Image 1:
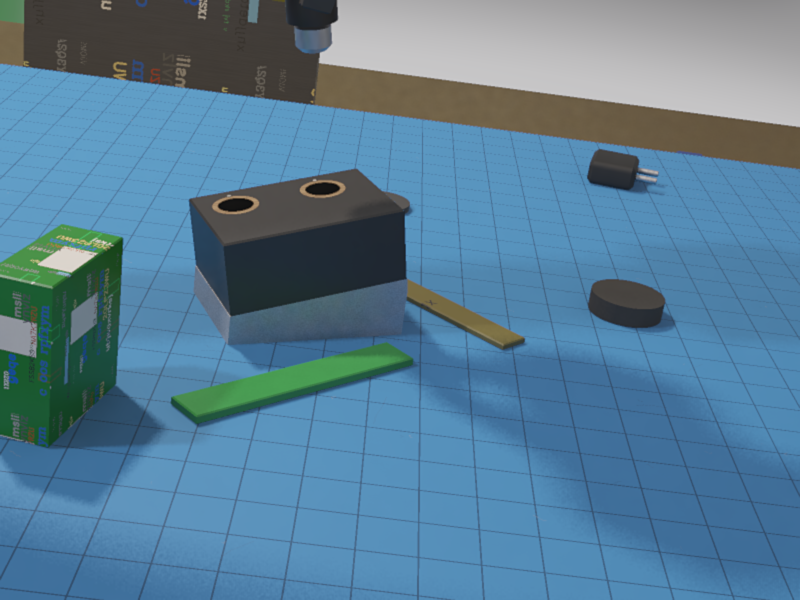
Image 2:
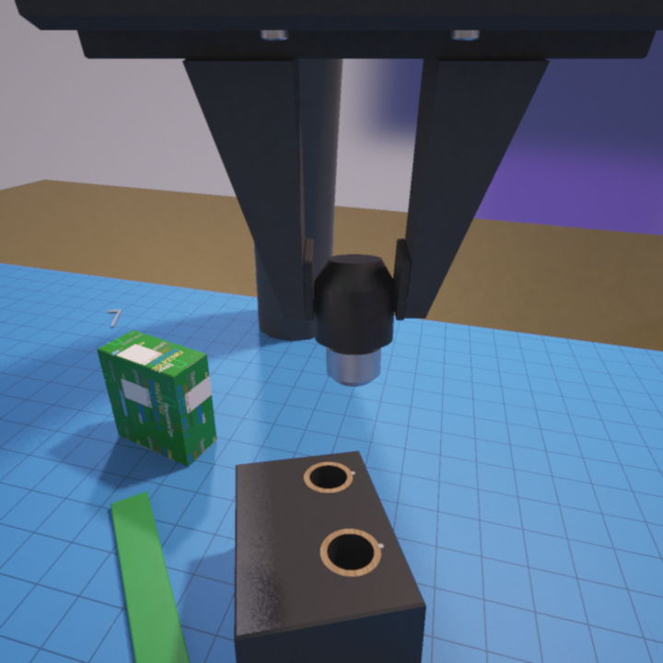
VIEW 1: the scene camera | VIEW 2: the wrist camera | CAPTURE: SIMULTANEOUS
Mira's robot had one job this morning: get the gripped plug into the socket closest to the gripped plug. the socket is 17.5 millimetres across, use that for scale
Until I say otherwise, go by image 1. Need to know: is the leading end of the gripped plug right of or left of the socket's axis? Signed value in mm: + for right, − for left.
+0.1
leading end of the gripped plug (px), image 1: [314, 49]
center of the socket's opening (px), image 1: [322, 188]
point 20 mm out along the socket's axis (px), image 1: [320, 150]
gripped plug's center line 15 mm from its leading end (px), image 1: [312, 17]
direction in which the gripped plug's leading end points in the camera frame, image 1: [0.04, 0.89, 0.46]
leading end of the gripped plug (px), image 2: [353, 378]
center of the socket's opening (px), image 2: [350, 551]
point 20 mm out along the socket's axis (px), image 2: [351, 506]
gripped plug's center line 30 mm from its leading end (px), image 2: [354, 286]
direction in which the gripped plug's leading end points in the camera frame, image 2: [0.00, 0.95, 0.32]
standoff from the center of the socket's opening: 70.1 mm
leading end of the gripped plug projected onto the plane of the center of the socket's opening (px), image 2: [350, 551]
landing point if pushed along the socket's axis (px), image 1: [322, 188]
